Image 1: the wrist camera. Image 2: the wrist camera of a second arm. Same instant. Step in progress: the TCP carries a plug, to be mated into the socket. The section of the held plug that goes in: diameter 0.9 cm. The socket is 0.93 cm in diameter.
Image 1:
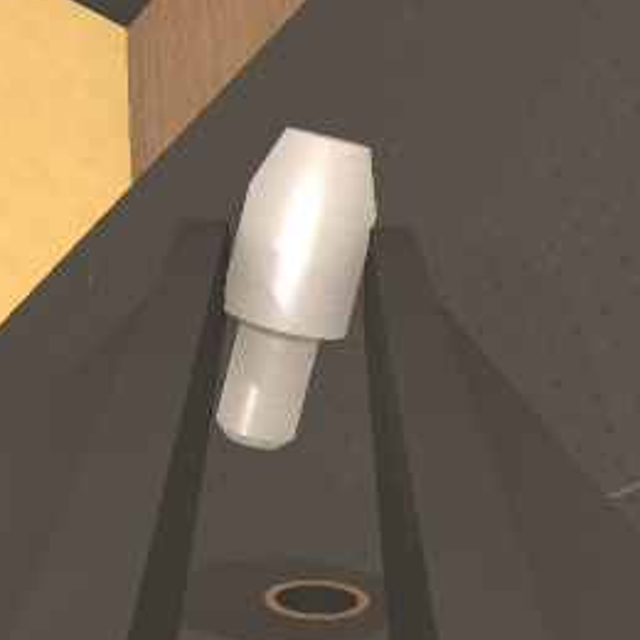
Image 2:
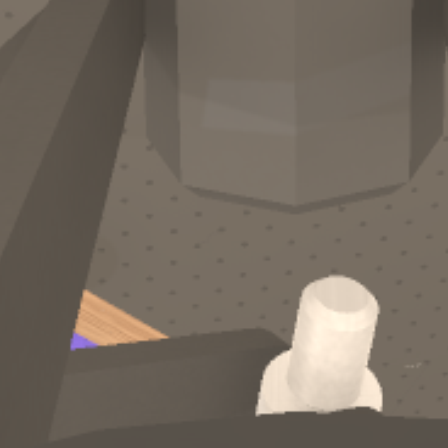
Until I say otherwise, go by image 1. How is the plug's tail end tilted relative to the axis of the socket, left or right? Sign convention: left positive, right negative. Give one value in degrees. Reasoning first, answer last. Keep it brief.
Tip at (252, 438)
30 mm back along its center line: (317, 179)
If it were straight, that would be at (260, 171)
The difference has a component of 57.4 px right
At about 9.05 px/mm, that's 57.4 / 9.05 = 6.3 mm
Its tail end leans asin(6.3 / 30) = 12° that way, so its tip points left
Answer: -12
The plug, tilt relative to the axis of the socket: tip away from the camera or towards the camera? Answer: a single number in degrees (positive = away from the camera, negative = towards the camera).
2
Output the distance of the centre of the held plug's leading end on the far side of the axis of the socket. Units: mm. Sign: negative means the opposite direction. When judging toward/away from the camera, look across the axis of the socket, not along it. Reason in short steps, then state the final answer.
Image 1: tip at (252, 438), socket at (316, 599)
Image 2: tip at (341, 294), socket at (276, 142)
Let g be the gap along the axis, d the offset away from image 1's camera, and s the offset to the right in image 1
s ≈ -7.8 mm
In image 1 it looks 16.9 mm out along the axis: 0.94 g + 0.34 d + 0.01 s = 16.9
In image 2 it looks 7.3 mm across the axis (right is positive): 0.8 d - 0.59 s = 7.3
Solving: g = 16.8 mm, d = 3.4 mm
Answer: 3.4
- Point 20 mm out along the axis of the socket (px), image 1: (322, 420)
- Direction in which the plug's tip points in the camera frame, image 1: [-0.24, 0.97, 0.09]
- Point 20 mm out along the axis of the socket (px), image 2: (277, 300)
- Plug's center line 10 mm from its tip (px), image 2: (327, 363)
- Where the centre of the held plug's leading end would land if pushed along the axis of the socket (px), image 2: (342, 157)
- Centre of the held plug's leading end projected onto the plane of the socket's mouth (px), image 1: (247, 586)
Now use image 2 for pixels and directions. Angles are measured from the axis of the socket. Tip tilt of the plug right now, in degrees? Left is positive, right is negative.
-9°
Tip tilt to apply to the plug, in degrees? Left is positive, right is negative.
+9°
